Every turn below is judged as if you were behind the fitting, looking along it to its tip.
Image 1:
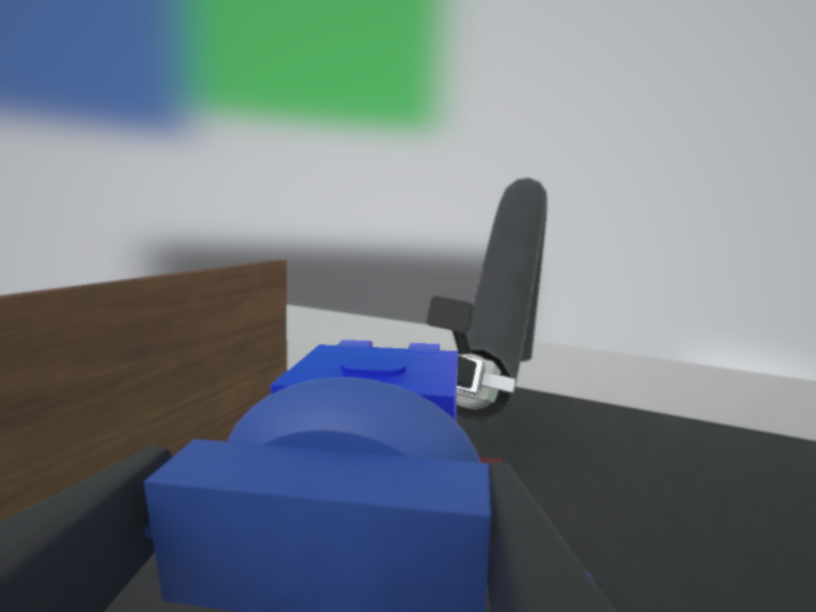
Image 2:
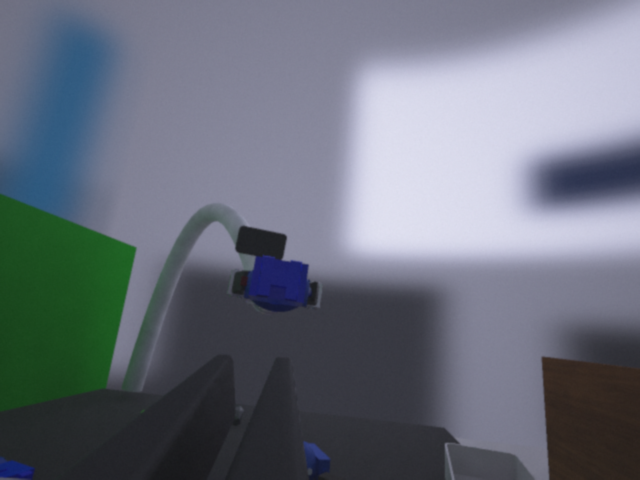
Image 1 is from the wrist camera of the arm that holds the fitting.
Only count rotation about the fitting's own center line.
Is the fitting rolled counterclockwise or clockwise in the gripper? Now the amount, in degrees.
0°
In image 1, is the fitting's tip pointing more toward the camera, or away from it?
Away
